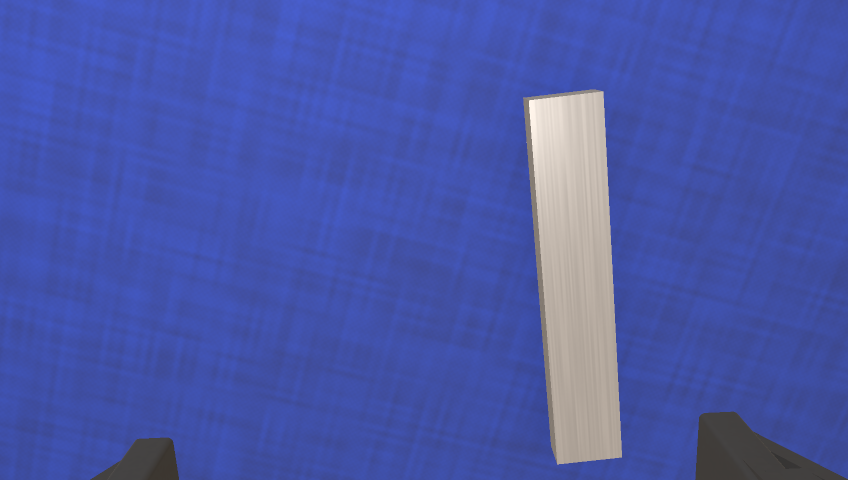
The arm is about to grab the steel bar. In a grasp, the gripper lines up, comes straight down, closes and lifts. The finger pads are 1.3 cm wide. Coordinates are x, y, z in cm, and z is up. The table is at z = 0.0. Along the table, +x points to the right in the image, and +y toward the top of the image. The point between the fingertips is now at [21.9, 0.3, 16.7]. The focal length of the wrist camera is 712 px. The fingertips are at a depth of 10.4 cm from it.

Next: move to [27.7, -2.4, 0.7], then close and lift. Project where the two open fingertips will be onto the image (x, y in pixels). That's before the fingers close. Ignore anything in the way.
[481, 295] and [682, 286]

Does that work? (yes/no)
yes

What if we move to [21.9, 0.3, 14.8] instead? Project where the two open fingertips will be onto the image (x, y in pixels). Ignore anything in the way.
[216, 421] and [654, 401]

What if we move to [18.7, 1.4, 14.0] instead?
[44, 344] and [464, 325]

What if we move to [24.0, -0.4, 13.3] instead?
[352, 416] and [735, 398]

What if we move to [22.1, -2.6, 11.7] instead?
[274, 466] and [607, 451]
